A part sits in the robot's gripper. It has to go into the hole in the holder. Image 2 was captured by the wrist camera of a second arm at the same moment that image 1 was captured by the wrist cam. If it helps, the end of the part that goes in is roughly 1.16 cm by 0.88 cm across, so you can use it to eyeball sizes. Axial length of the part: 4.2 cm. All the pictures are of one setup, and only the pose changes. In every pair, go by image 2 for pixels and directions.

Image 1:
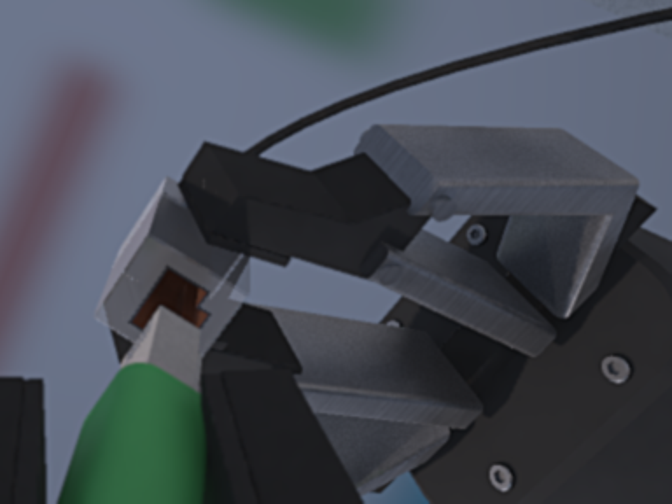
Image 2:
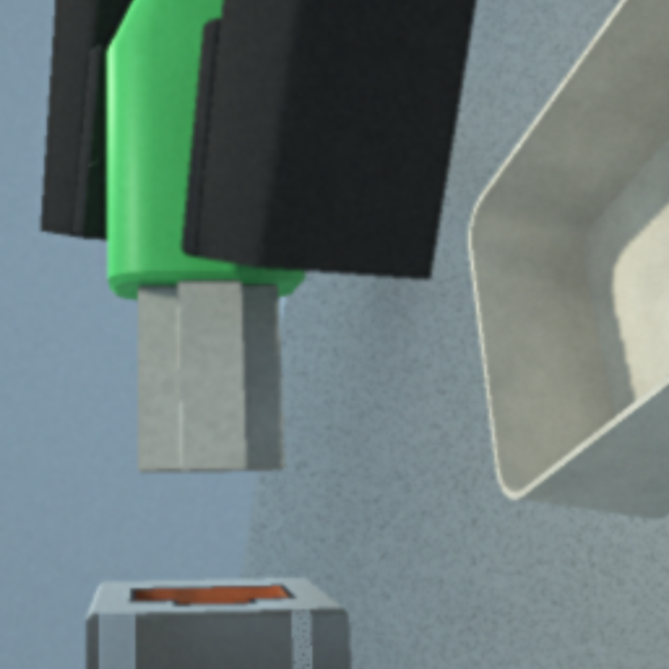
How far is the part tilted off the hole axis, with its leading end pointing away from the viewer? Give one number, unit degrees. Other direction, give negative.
0

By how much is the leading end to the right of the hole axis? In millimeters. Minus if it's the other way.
0.1

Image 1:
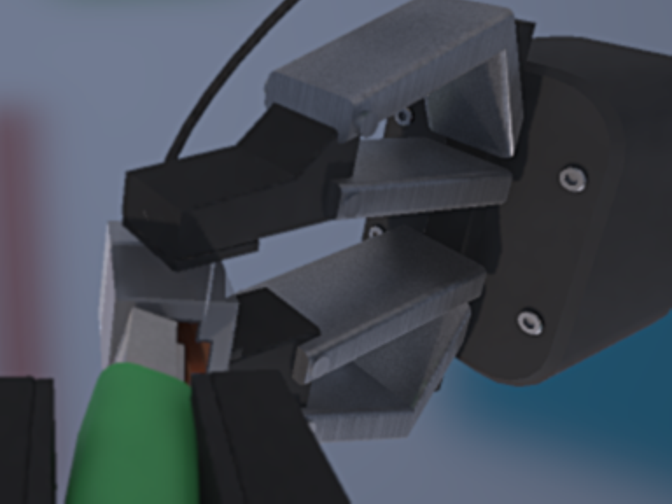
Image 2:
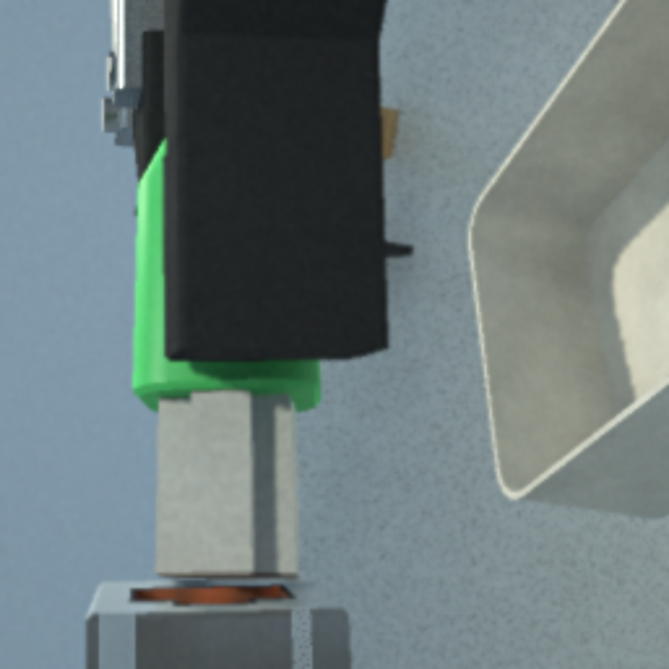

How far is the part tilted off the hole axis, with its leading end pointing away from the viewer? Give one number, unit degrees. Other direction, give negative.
-9

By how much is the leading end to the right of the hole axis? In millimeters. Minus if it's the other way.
1.7

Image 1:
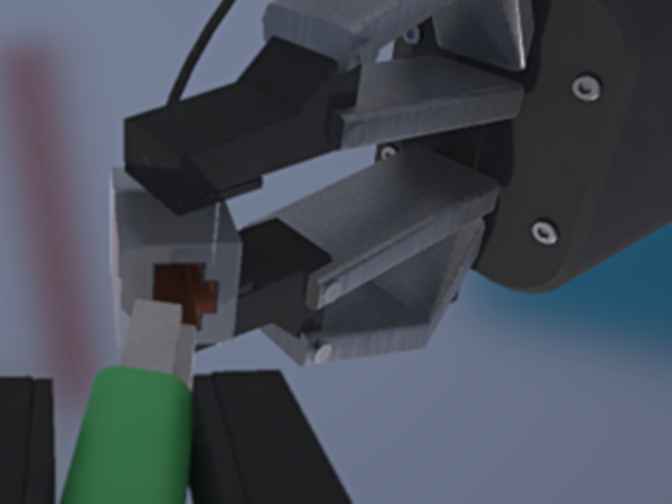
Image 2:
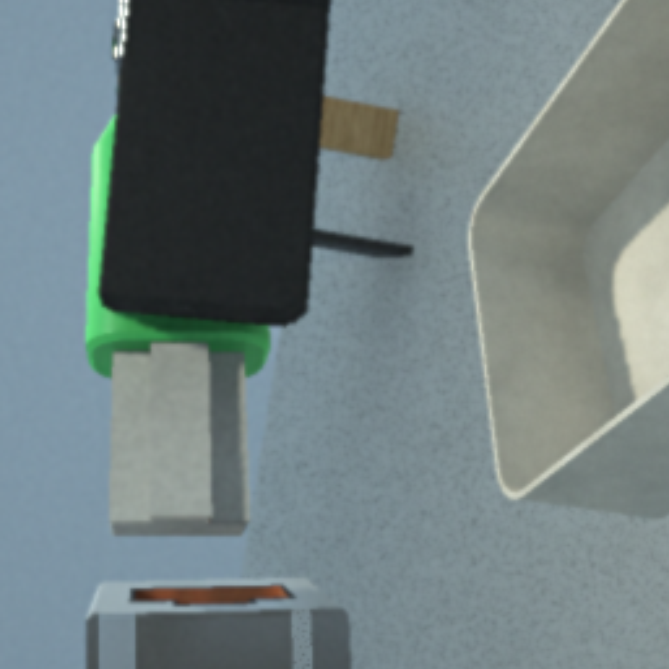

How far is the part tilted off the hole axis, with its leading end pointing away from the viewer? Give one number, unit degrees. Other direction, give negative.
-14

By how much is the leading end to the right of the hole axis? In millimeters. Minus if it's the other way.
-2.5
